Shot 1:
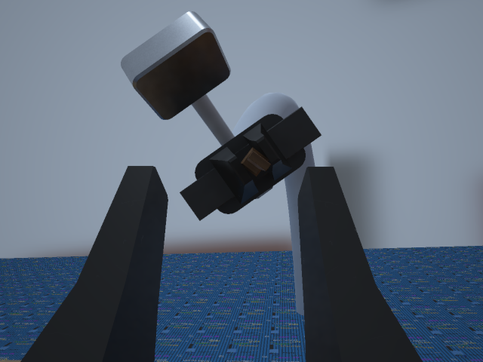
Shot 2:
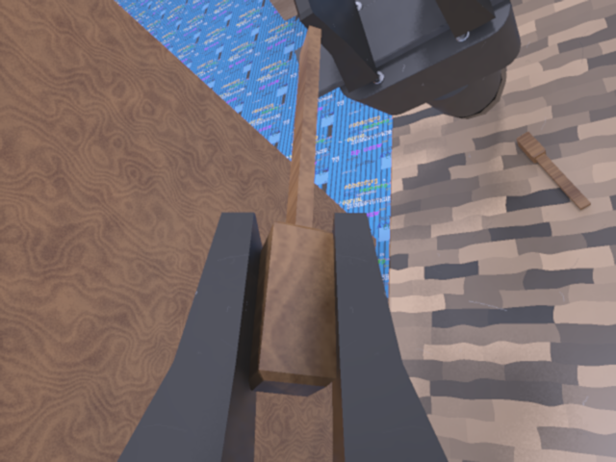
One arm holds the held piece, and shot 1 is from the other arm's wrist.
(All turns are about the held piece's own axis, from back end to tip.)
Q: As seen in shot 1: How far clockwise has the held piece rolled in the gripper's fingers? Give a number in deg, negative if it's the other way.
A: -17.7
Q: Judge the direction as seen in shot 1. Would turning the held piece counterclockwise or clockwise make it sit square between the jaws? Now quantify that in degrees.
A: Clockwise, 17.7 deg
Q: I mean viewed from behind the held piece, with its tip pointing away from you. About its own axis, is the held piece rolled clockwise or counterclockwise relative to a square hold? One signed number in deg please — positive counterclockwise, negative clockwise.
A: -17.7
